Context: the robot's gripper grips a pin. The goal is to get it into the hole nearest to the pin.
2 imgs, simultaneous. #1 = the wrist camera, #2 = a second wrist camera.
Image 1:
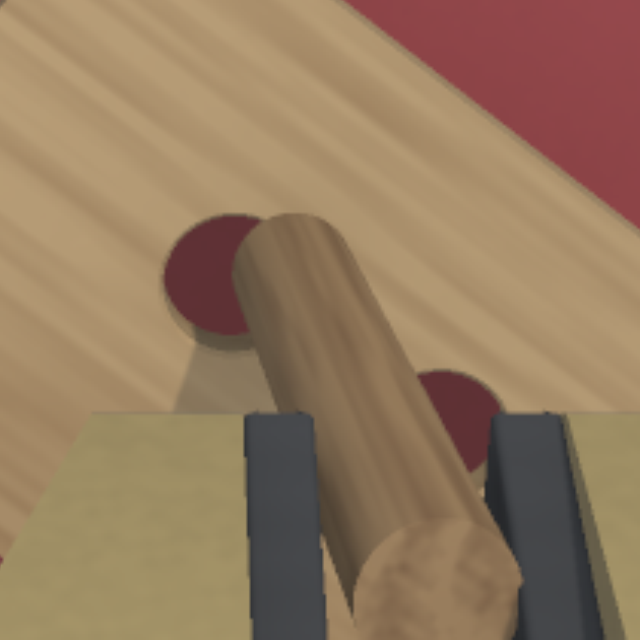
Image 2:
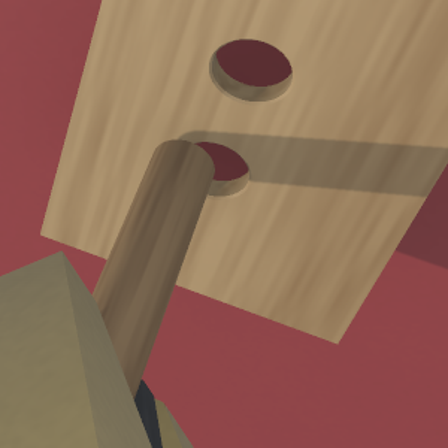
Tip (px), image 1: (292, 271)
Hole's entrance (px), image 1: (233, 285)
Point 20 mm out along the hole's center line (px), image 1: (260, 509)
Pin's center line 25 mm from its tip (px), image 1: (419, 557)
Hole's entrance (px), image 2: (211, 171)
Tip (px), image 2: (183, 164)
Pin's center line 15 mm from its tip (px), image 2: (128, 303)
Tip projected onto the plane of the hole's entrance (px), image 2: (187, 152)
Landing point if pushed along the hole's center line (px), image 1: (290, 259)
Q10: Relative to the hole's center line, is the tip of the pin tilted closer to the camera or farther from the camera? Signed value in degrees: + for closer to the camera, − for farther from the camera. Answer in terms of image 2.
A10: -3
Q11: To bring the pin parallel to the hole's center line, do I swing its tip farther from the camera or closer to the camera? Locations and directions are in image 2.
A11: Closer
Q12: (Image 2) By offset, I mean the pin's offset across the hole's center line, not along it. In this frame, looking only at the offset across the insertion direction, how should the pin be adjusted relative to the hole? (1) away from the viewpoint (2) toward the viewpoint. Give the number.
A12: 1
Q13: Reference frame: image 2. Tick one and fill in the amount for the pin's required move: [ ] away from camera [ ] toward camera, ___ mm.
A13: Away from camera, 1.3 mm
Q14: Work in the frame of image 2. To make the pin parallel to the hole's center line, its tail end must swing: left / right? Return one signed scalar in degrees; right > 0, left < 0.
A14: +3
